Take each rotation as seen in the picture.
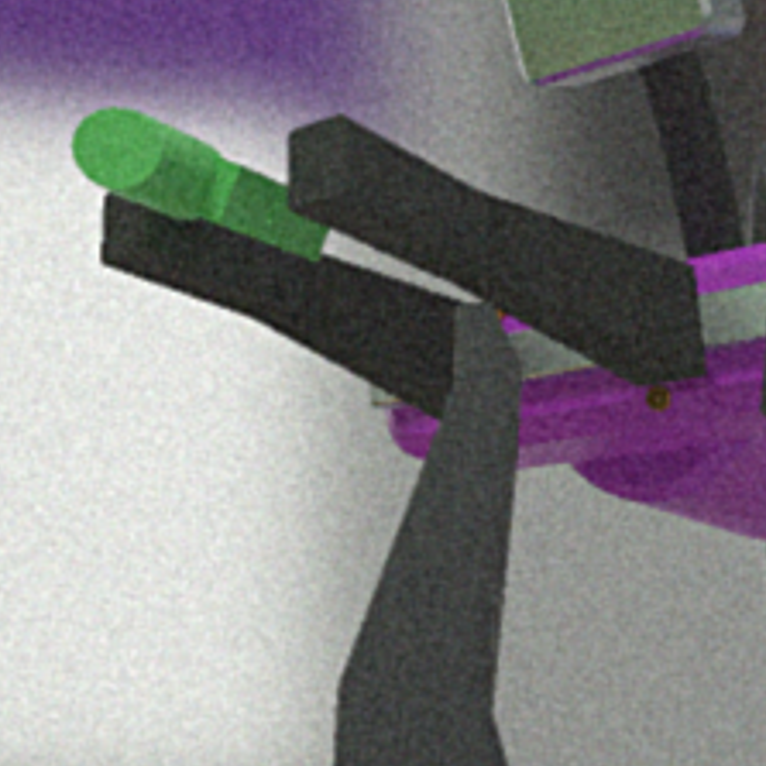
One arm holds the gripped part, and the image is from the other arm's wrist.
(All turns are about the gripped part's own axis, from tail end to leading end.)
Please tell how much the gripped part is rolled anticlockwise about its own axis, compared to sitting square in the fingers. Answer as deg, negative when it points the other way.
-29
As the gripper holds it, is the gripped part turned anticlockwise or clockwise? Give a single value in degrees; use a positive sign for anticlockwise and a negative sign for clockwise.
-29
